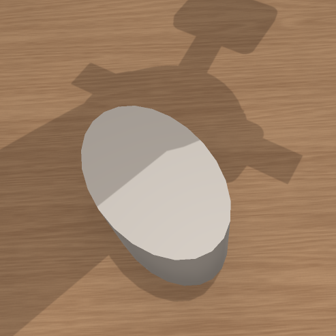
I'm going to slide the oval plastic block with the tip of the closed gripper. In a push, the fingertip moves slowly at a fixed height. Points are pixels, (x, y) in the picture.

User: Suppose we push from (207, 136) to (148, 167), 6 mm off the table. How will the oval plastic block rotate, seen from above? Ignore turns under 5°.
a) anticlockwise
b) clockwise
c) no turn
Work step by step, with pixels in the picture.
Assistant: In the picture, it goes mostly left.
The center of mass is at (160, 198). Projected to the push's height, it's at (164, 211).
The push's line passes above the center of mass.
Pushing left, above the center of mass, turns it counterclockwise.
Answer: a
